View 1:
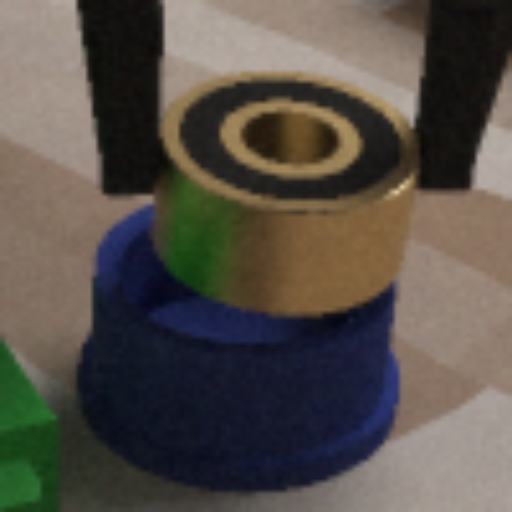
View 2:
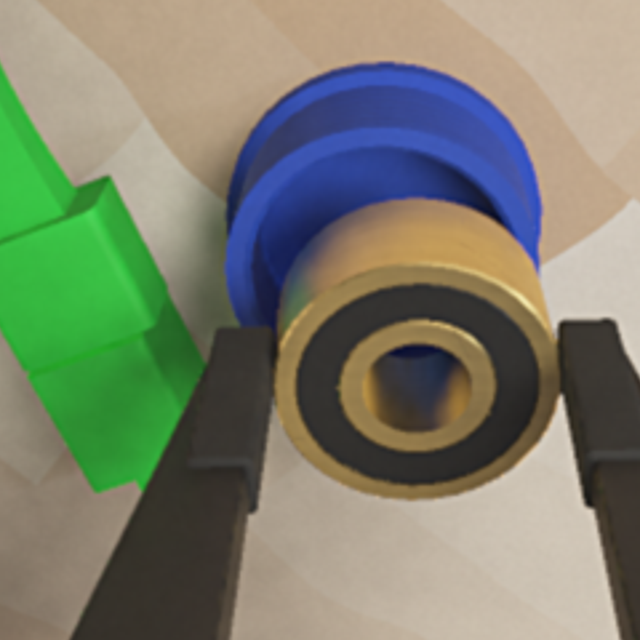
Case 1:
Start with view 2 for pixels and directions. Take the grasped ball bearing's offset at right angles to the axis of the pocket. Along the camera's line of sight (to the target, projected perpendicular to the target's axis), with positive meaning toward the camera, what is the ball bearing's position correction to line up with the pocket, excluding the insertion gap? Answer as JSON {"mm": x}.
{"mm": 2.8}
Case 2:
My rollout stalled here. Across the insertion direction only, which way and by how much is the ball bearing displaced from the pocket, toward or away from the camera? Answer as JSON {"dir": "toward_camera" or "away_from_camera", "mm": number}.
{"dir": "away_from_camera", "mm": 2.8}
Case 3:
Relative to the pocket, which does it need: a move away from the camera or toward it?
toward
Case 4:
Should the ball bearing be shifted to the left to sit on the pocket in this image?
Yes
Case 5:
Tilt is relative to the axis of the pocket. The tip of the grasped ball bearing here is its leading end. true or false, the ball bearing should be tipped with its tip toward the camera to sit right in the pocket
false
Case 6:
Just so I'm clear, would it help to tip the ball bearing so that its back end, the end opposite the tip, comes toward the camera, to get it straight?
Yes
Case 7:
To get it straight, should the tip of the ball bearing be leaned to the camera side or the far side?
Lean it 4° to the far side.
